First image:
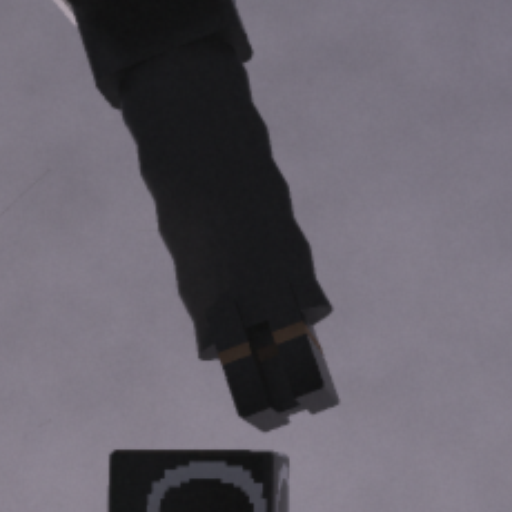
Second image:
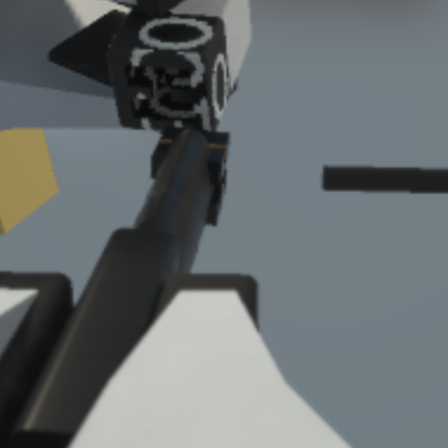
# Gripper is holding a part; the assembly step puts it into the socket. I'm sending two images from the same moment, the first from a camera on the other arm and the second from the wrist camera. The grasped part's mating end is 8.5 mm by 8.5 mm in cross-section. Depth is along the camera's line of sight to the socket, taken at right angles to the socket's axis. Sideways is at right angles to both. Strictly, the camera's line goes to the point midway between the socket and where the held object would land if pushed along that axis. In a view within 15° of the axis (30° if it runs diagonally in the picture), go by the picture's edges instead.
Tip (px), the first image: [292, 411]
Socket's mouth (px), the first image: [206, 452]
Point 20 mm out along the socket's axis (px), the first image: [212, 234]
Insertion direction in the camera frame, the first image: [-0.01, 1.00, -0.09]
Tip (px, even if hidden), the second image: [196, 158]
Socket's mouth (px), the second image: [160, 94]
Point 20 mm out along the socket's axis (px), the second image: [111, 196]
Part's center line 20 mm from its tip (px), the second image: [173, 220]
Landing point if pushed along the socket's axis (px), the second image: [204, 138]
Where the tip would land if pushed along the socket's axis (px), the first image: [291, 453]
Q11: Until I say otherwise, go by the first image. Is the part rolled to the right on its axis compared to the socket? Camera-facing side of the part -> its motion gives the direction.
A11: No
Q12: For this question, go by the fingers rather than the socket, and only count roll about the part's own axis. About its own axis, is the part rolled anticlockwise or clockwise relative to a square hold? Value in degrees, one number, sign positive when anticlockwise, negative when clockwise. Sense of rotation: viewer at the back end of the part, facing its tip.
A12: -6
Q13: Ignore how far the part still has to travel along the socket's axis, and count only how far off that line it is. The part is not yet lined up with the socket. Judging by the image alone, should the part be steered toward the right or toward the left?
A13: Toward the left
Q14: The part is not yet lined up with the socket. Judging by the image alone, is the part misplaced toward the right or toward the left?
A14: Toward the right
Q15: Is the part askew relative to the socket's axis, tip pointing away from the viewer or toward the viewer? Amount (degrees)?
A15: 12° toward
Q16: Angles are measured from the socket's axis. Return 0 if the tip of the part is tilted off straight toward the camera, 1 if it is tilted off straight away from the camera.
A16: 0
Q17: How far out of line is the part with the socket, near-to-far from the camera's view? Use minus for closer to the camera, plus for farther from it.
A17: +4.1 mm
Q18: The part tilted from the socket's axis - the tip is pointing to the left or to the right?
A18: Right
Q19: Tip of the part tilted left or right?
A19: Right
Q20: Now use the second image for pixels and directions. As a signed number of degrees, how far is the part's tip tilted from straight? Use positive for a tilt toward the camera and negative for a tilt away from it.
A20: -22°
